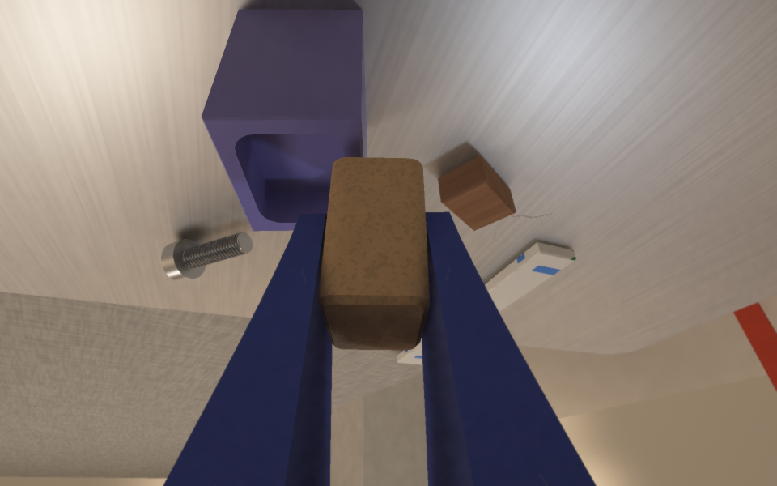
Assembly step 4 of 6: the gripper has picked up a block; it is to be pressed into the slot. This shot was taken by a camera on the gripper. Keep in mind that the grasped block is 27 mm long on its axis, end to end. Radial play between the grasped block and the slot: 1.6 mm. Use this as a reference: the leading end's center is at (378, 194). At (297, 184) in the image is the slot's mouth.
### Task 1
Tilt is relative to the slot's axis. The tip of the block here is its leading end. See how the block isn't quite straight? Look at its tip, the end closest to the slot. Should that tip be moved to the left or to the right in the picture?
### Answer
Left
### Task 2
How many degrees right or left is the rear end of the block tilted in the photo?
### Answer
2° left.
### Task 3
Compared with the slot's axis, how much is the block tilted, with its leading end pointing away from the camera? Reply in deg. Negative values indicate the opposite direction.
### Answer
-2
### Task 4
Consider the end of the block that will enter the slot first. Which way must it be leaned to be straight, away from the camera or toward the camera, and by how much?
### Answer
Away from the camera, 2°
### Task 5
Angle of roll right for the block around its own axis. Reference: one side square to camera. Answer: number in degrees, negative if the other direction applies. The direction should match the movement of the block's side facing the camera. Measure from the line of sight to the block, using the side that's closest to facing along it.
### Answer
-1
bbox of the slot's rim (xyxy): [228, 133, 350, 223]
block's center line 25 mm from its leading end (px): (374, 315)
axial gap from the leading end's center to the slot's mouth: 2 mm
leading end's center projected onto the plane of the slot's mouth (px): (377, 185)
